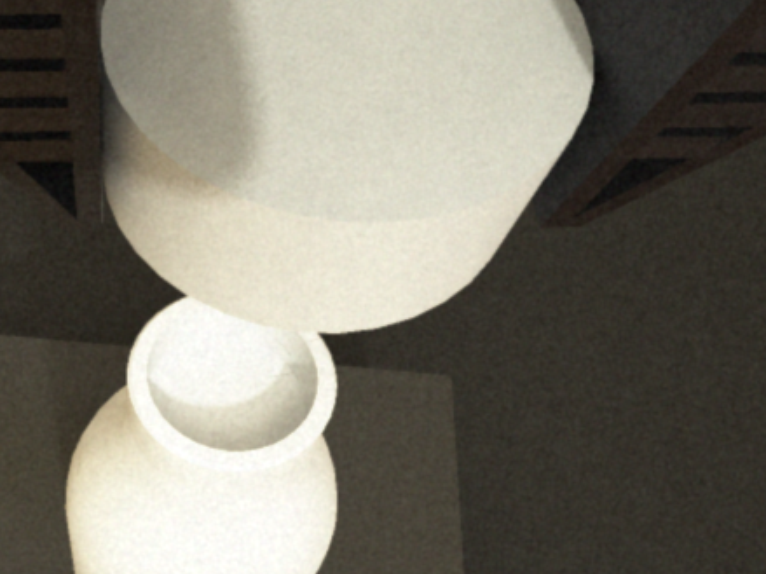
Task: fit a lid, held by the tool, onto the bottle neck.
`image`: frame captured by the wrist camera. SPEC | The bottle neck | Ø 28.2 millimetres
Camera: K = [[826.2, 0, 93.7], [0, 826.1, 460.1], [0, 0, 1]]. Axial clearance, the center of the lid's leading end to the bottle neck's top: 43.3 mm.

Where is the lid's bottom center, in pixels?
(303, 163)
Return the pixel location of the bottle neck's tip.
(231, 373)
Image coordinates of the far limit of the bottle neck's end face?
(254, 294)
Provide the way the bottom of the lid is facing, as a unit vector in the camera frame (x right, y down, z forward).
[0.02, 0.40, 0.91]
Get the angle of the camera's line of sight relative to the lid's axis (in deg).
45 degrees
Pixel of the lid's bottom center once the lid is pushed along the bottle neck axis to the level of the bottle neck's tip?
(234, 403)
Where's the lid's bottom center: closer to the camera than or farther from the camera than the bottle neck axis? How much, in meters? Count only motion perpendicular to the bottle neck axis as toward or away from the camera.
Closer, 0.0042 m
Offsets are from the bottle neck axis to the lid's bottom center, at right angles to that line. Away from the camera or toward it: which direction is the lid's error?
Toward the camera.
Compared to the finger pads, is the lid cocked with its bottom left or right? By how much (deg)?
0 degrees
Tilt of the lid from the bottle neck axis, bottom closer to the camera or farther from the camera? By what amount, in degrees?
0 degrees
